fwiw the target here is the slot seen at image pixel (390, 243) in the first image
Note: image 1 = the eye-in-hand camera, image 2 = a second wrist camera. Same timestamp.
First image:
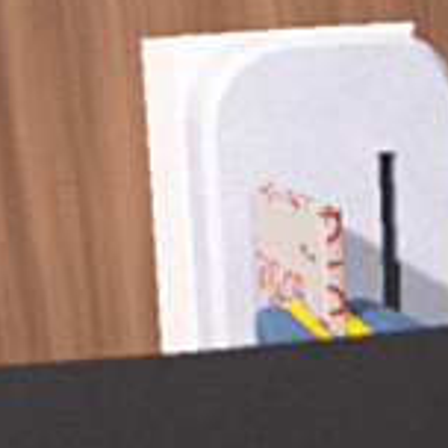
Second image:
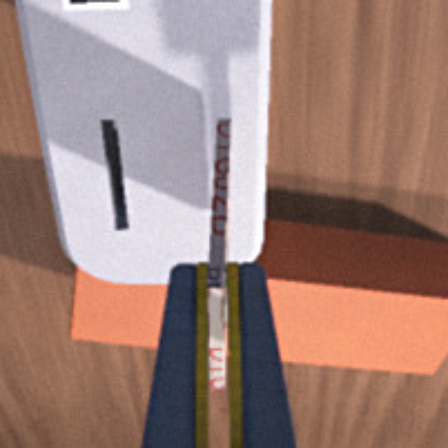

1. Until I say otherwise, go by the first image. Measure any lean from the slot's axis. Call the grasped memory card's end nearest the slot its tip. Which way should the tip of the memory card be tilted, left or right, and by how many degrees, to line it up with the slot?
Right, 3 degrees

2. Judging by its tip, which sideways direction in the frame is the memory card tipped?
Left

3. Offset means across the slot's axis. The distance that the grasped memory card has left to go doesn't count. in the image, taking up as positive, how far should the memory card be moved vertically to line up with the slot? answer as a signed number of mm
+4 mm

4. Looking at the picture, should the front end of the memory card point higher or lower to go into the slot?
higher

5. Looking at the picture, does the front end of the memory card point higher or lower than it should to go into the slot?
lower

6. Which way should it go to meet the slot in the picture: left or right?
Right

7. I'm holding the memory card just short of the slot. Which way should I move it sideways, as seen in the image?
Right.
